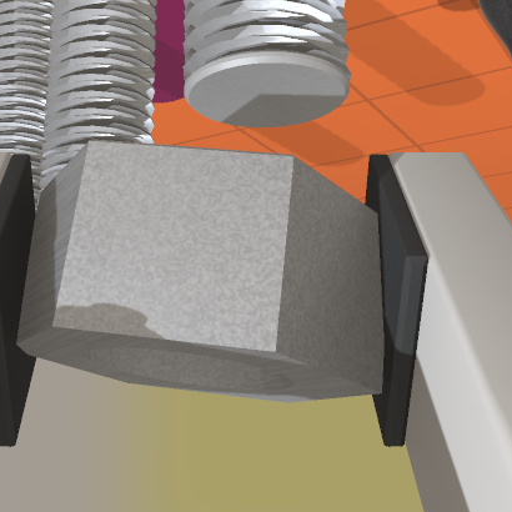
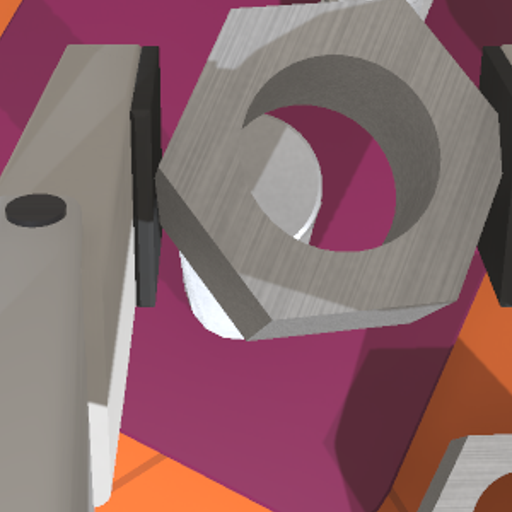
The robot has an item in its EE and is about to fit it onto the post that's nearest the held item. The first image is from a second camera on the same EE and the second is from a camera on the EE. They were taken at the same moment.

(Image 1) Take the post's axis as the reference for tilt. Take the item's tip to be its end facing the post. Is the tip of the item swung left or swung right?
It's swung right.
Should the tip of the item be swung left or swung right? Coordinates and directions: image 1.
It should be swung left.
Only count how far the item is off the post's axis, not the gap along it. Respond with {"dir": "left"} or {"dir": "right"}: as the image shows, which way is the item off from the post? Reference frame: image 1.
{"dir": "left"}
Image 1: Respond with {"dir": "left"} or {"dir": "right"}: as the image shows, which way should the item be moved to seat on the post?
{"dir": "right"}
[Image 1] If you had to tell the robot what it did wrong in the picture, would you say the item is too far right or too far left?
I'd say it's too far left.
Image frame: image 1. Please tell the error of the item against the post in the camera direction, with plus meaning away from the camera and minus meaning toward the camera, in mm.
-5.0 mm
